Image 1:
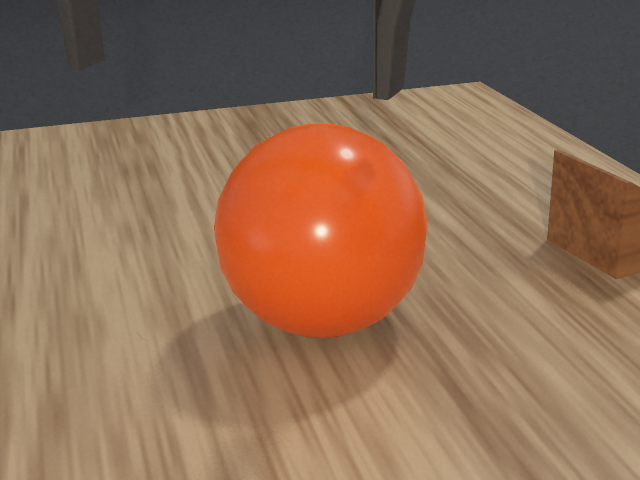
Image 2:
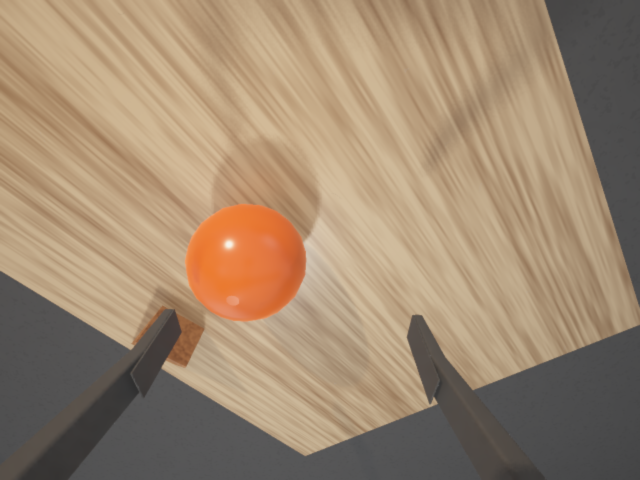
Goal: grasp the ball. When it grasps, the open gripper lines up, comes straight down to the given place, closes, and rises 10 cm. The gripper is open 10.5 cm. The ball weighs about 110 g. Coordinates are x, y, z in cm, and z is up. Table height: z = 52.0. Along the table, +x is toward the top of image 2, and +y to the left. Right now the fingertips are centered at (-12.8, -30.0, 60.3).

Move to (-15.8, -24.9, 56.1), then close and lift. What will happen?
A finger catches its edge, and pushes it aside.
